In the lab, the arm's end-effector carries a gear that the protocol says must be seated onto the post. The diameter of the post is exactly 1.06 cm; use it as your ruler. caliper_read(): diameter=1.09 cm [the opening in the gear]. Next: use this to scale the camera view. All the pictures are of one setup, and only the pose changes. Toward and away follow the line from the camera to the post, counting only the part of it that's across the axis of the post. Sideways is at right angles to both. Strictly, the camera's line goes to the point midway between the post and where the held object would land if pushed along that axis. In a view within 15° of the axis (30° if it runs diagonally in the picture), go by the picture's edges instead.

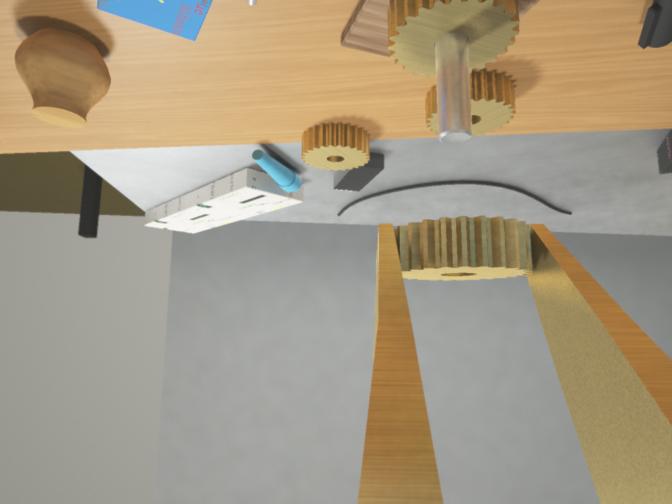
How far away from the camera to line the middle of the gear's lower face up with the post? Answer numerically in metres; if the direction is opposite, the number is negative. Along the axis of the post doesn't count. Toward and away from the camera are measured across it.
-0.0021
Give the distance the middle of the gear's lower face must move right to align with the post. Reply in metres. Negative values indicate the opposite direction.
+0.0005
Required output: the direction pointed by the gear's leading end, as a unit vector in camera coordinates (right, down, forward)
[0.01, -0.99, 0.15]
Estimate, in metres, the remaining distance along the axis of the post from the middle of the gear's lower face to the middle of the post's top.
0.0297 m

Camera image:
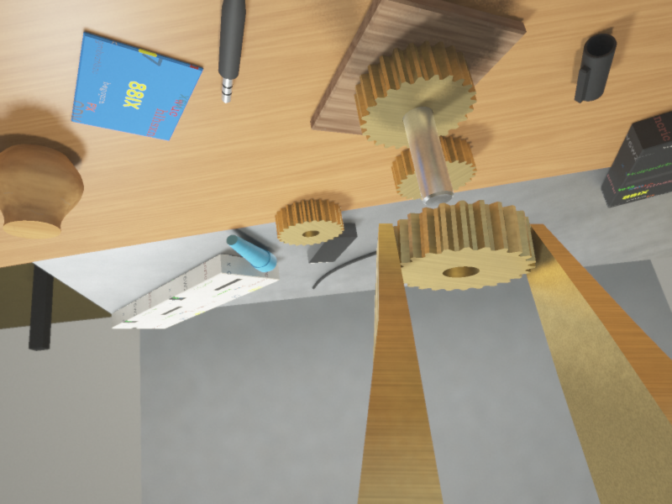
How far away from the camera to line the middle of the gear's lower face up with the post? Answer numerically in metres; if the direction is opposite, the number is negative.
+0.0041
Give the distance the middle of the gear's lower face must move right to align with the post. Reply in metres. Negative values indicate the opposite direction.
-0.0031
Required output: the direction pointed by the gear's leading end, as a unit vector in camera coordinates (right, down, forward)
[0.01, -0.94, 0.35]
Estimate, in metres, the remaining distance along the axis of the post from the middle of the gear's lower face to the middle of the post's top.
0.0132 m

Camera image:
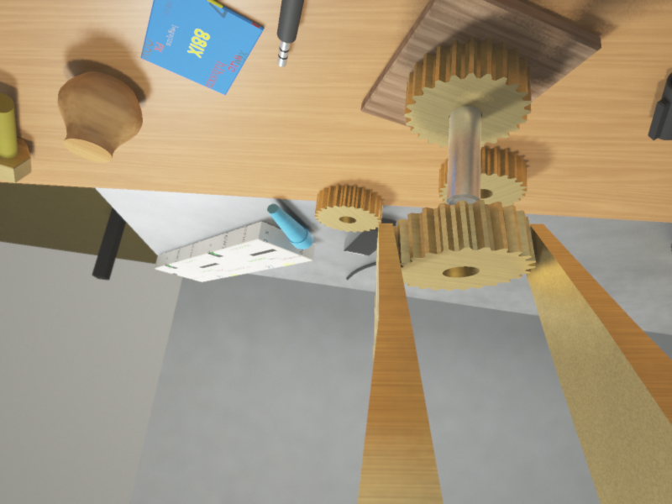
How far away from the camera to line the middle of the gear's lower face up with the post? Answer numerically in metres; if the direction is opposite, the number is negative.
+0.0009
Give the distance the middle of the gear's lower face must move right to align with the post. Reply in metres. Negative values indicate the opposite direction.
+0.0017
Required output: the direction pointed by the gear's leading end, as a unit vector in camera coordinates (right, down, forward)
[0.01, -0.94, 0.35]
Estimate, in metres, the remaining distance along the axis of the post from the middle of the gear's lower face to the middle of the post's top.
0.0098 m

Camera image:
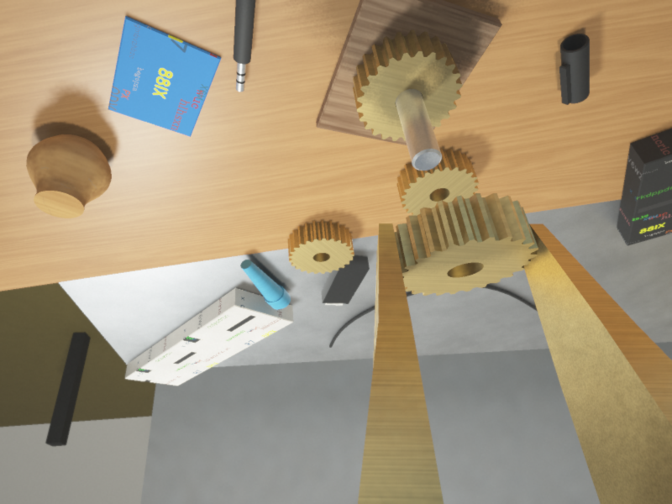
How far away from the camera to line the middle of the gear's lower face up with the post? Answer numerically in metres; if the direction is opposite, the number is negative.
-0.0009
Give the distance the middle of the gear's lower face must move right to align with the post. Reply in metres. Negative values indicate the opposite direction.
-0.0017
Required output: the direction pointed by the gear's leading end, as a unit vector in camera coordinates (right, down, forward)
[-0.12, -0.89, 0.44]
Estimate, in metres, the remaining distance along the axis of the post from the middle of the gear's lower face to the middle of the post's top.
0.0303 m

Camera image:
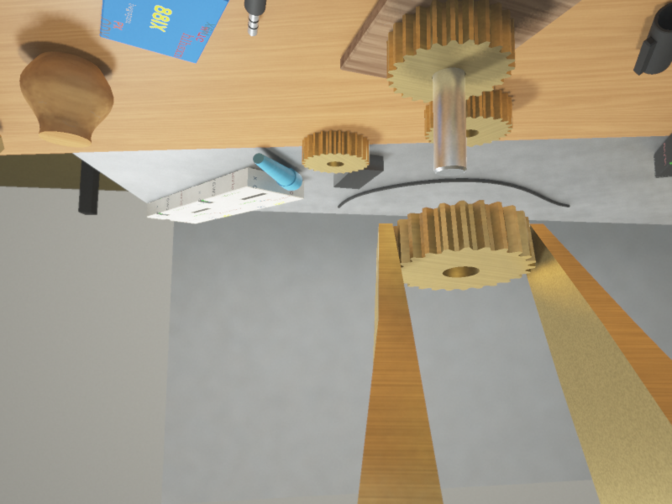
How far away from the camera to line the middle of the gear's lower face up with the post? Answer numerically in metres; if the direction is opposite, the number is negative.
+0.0048
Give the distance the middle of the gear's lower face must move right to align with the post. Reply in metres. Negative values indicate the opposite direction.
-0.0016
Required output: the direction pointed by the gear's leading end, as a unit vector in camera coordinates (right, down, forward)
[0.01, -0.94, 0.35]
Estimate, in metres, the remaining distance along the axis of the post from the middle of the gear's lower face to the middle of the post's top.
0.0202 m
